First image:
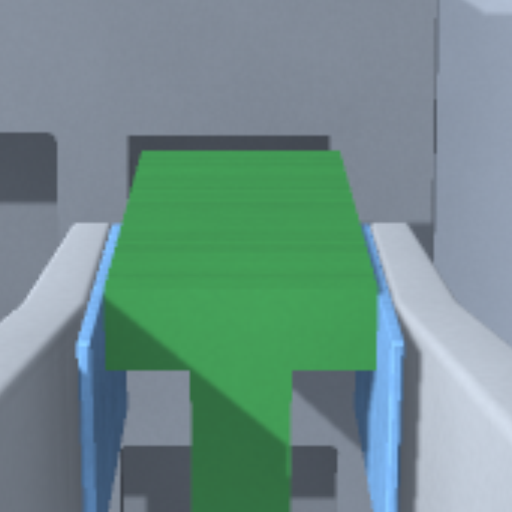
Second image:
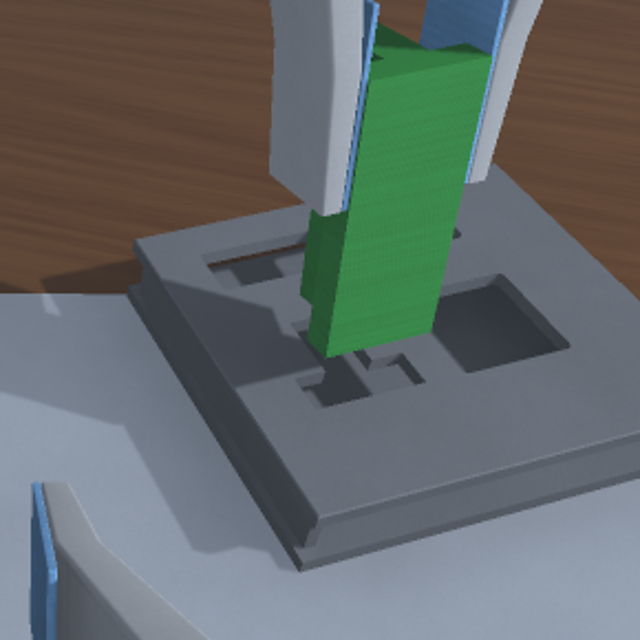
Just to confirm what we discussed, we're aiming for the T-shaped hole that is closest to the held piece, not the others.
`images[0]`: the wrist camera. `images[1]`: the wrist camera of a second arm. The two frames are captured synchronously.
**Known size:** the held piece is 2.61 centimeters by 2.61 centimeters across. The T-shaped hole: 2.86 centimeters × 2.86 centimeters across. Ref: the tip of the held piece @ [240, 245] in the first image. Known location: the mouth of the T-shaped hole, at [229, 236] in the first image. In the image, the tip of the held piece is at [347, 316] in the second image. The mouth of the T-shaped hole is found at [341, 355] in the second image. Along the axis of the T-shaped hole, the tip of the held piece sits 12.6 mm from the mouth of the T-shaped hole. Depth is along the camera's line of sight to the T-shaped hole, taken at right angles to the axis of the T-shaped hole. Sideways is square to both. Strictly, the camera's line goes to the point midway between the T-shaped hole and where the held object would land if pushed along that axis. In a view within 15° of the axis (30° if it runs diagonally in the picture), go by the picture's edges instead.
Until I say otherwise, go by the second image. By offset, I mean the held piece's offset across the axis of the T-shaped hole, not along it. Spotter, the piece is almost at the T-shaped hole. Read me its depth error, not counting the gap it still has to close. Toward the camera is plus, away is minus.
+1 mm
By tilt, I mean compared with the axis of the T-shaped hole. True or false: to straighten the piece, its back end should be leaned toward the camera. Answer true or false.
true
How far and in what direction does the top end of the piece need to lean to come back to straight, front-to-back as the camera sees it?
7.2° toward the camera
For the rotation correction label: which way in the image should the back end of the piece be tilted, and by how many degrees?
Right, 6.9°
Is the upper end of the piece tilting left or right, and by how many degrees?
Left, 6.9 degrees
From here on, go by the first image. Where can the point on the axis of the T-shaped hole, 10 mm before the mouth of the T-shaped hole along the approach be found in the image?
[227, 244]
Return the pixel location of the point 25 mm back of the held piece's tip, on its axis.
[240, 303]
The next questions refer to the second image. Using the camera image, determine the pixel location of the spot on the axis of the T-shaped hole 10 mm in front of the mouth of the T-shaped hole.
[351, 323]
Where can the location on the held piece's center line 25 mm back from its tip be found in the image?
[364, 215]
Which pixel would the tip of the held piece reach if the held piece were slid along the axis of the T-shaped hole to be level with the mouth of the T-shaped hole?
[334, 357]
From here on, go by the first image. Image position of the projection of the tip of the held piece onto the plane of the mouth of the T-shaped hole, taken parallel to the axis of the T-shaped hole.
[241, 235]
